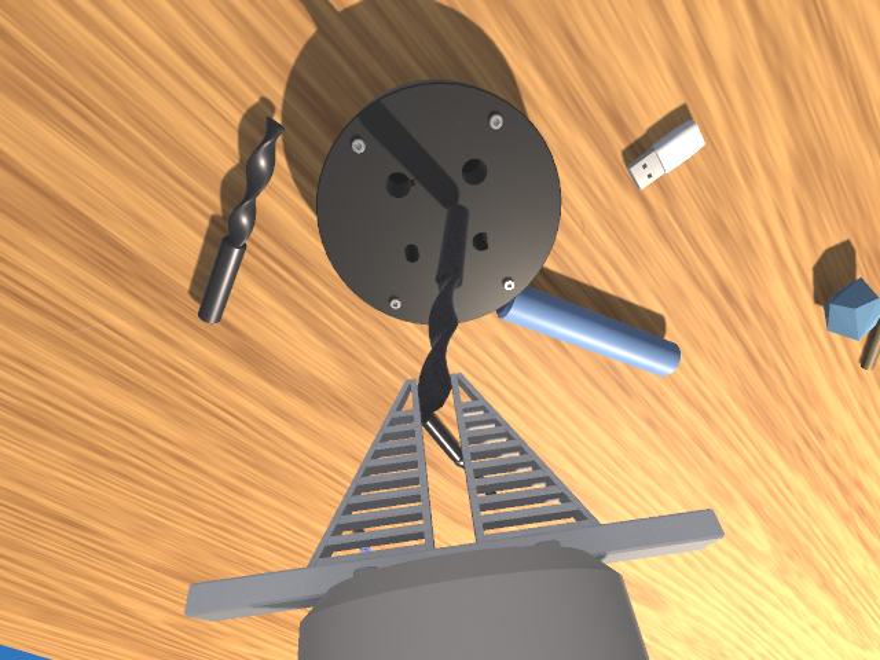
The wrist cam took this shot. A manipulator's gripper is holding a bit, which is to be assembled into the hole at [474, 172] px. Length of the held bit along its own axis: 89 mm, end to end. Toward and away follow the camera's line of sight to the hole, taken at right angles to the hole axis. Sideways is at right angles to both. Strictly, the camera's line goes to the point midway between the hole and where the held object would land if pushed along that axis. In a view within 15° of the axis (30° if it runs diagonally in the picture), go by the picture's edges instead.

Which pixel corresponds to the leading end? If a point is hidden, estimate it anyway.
[458, 213]
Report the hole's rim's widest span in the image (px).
27
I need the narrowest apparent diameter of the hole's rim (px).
25
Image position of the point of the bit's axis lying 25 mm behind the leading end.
[452, 253]
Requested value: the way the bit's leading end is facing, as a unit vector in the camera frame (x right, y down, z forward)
[0.10, -0.75, 0.65]
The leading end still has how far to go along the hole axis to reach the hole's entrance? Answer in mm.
Can't tell exactly when looking along the axis: about 0 to 12 mm. A side view would settle it.
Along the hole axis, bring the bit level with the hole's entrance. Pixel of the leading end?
[456, 209]
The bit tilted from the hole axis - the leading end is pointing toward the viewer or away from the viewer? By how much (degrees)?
12.4 degrees toward
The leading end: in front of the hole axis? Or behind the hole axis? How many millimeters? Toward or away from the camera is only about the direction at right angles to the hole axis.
10.4 mm behind
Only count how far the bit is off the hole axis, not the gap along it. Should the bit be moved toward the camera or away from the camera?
toward the camera
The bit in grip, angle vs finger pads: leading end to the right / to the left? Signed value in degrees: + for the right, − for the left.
12.7
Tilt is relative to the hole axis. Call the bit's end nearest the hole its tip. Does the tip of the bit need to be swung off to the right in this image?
No.
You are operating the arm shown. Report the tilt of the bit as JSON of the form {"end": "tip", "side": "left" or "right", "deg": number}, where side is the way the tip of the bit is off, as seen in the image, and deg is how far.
{"end": "tip", "side": "right", "deg": 16.1}
